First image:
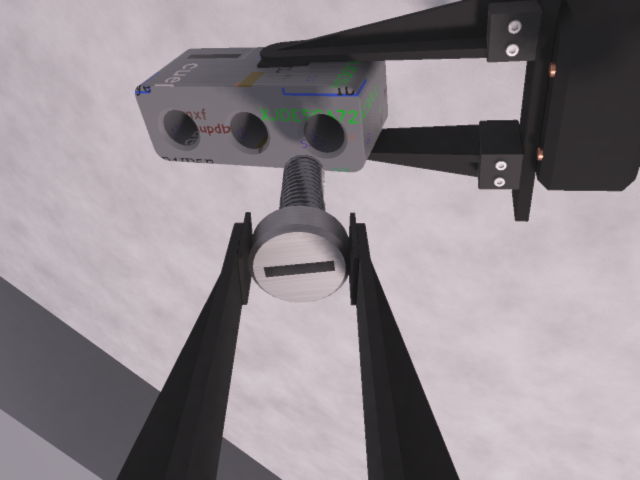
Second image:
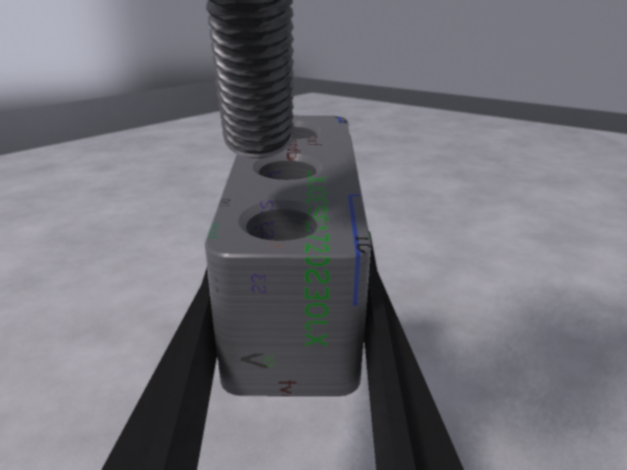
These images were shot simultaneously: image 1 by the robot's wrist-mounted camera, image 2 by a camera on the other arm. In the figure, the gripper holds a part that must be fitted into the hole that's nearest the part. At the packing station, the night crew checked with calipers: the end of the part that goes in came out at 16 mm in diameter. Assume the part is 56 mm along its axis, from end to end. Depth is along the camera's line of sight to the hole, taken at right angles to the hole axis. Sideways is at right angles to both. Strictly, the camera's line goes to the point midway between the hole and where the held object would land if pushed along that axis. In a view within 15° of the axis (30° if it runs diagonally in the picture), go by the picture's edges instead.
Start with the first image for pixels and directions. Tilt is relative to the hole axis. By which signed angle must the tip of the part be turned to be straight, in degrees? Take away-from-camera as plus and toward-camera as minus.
-12°
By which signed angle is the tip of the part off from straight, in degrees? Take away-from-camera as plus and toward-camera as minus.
+12°
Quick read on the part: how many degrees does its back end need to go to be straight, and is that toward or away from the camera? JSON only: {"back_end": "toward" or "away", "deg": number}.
{"back_end": "away", "deg": 12}
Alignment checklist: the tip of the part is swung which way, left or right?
left
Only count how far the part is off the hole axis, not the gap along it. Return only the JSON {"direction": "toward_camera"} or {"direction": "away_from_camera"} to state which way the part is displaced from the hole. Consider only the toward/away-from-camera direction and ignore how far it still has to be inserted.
{"direction": "away_from_camera"}
